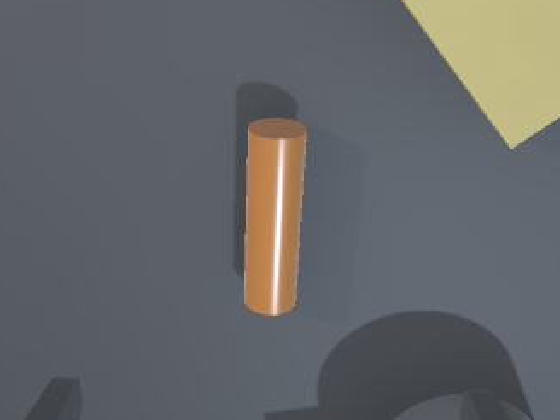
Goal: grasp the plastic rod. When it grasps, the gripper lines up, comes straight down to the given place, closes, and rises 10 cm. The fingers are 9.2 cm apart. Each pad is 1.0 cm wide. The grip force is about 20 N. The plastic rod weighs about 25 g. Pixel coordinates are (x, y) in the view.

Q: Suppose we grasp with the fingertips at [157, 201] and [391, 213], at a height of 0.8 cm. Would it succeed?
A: Yes
